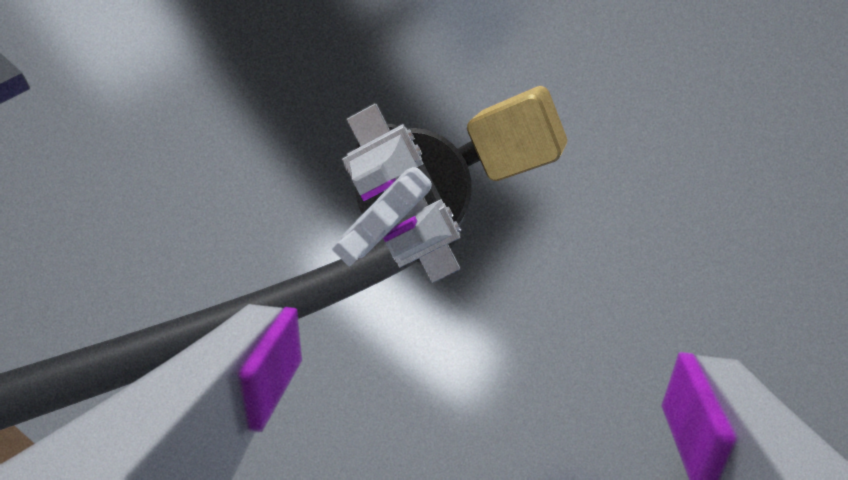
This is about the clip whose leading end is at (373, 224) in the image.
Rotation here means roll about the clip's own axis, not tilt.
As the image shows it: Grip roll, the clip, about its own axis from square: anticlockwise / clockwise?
Anticlockwise

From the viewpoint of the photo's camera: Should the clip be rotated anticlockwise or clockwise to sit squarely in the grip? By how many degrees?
Clockwise, 18 degrees

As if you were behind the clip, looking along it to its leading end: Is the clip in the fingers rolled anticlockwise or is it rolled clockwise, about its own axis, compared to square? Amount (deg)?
Clockwise, 18 degrees
